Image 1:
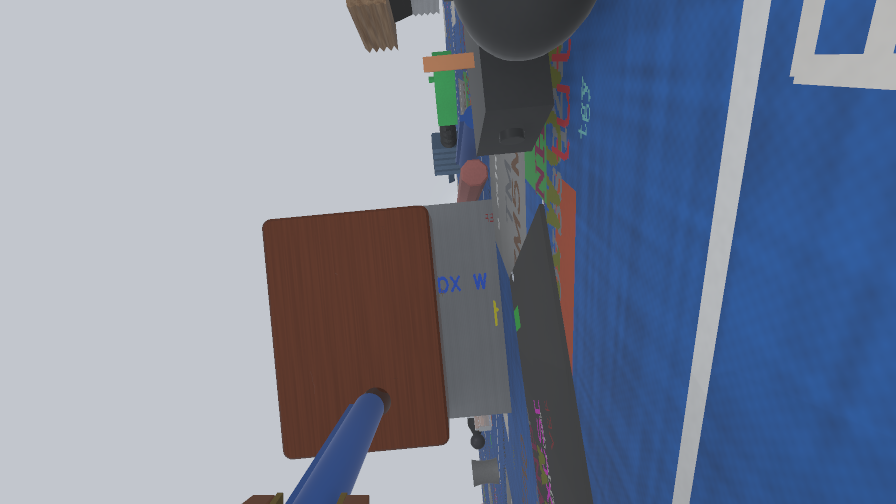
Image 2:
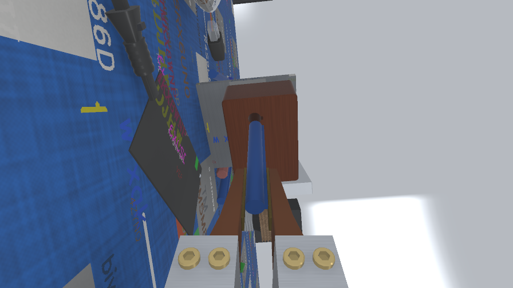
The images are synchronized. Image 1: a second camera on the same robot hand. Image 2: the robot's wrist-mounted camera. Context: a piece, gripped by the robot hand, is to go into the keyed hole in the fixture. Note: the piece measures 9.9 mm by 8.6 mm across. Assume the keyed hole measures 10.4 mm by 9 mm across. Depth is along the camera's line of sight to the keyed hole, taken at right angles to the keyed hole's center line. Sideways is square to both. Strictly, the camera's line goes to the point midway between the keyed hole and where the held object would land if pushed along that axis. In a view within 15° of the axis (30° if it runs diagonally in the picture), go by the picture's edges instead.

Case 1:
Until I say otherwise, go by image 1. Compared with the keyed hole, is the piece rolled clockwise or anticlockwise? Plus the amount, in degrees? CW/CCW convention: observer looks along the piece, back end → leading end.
Clockwise, 5°

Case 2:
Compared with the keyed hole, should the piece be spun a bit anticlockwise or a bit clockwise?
anticlockwise

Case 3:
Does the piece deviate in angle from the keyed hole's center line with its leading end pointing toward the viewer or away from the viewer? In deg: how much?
0°

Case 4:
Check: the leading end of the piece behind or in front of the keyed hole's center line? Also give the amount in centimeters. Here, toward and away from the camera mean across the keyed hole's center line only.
In front, 0.1 cm

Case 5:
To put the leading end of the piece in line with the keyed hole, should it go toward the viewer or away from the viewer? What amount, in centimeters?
Away, 0.1 cm

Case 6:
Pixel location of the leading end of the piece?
(369, 408)

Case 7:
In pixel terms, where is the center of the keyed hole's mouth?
(376, 402)

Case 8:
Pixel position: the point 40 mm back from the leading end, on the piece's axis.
(334, 476)

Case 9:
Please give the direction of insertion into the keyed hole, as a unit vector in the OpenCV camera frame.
[0.00, 0.00, 1.00]

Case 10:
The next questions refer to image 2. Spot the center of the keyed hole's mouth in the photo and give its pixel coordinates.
(254, 118)

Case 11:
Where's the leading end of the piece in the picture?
(255, 126)

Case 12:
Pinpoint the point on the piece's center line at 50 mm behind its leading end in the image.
(255, 171)

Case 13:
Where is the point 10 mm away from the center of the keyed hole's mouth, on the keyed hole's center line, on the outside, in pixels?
(254, 125)

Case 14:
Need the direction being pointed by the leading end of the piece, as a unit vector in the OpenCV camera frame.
[0.00, -0.52, 0.86]

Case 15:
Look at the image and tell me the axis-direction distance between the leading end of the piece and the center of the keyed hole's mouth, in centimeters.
0.9 cm

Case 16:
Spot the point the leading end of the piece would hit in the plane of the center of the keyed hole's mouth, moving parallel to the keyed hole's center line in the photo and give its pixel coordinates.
(255, 120)

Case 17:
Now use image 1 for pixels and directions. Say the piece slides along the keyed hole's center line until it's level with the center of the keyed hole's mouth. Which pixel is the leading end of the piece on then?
(374, 397)

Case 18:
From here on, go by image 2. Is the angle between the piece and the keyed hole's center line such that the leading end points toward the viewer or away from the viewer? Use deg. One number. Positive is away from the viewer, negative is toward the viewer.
0
